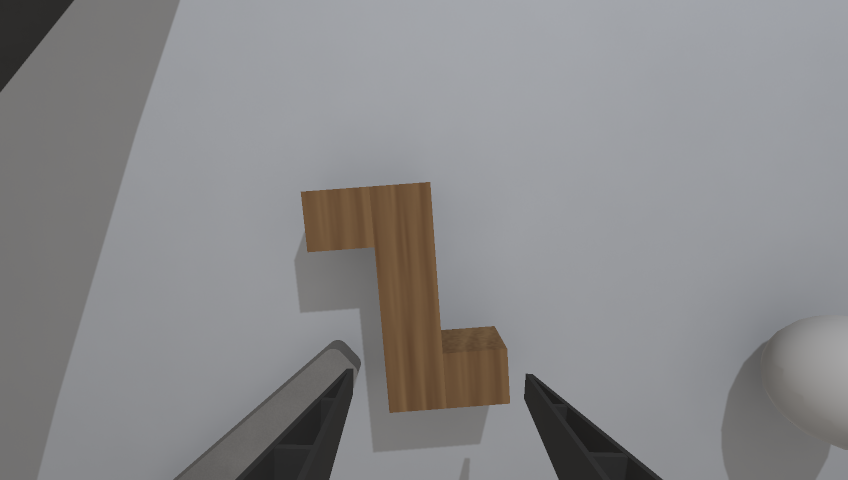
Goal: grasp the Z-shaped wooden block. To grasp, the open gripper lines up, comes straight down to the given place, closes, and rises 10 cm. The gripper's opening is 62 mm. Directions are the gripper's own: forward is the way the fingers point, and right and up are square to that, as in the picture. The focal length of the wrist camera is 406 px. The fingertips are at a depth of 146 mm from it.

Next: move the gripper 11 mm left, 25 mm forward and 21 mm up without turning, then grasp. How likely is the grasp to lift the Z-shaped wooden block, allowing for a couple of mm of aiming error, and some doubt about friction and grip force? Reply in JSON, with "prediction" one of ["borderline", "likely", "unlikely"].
{"prediction": "borderline"}

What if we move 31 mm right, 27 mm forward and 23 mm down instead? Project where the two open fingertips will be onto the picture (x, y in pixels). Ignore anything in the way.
(433, 406) and (575, 409)

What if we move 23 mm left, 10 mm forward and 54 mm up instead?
(297, 228) and (465, 233)
